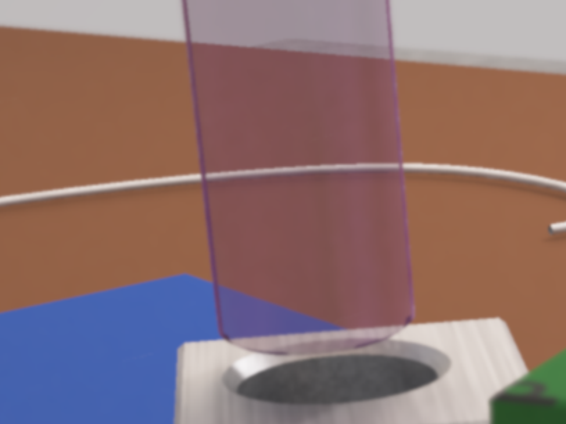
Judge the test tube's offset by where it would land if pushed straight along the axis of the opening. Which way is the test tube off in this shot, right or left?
It's off to the left.
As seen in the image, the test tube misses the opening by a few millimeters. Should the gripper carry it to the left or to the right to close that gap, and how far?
To the right, 2.4 mm
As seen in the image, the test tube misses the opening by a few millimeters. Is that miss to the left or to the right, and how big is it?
To the left, 2.4 mm
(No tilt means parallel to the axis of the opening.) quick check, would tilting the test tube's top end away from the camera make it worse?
no
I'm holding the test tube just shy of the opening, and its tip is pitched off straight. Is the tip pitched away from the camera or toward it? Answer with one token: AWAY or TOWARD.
AWAY
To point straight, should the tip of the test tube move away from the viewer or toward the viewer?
toward
